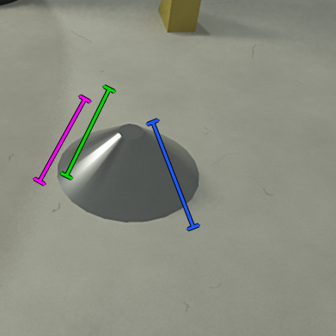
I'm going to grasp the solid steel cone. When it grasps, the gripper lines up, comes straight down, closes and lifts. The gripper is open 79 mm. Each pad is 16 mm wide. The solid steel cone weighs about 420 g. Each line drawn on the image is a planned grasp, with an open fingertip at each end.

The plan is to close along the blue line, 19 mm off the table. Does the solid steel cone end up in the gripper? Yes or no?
No
